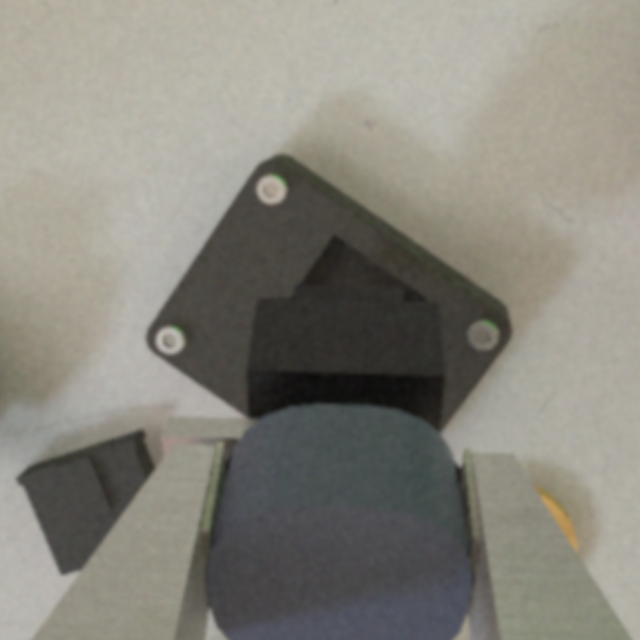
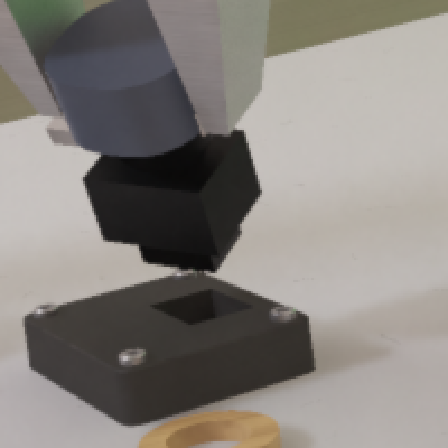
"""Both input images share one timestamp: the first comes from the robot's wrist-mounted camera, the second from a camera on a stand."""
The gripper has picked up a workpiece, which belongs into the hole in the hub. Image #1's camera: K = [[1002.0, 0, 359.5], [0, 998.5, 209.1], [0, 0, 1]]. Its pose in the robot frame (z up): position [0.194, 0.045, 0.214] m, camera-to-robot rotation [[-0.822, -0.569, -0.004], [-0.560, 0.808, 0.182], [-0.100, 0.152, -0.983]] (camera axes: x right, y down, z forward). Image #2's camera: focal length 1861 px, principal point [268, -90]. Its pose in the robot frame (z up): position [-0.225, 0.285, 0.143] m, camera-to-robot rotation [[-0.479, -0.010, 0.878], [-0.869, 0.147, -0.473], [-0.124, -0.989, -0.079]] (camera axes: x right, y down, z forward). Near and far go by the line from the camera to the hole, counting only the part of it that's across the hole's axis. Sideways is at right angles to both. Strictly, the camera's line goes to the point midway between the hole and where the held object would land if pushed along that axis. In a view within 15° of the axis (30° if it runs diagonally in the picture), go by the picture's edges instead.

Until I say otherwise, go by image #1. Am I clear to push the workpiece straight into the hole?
No. Swing the workpiece's tail end 13.5° left and 20.7° toward the camera, pivoting on its tip. Turn it 31.2° clockwise, as seen from its tail end. Then push it straight in.
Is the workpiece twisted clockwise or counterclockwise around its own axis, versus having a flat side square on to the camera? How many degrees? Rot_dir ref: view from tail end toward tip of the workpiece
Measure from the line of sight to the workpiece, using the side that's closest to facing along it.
0.0°
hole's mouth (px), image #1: [357, 300]
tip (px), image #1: [347, 315]
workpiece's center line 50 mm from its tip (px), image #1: [341, 523]
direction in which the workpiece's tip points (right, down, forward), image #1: [0.01, -0.54, 0.84]
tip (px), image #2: [193, 249]
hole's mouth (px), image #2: [201, 306]
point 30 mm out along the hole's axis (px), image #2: [185, 186]
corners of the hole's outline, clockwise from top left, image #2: [148, 305], [211, 288], [254, 306], [190, 325]
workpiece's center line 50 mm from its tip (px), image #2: [141, 84]
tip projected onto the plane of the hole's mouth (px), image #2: [200, 305]
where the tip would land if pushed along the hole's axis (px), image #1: [355, 297]
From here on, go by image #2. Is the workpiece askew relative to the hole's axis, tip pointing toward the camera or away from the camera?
away
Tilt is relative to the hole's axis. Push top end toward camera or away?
away
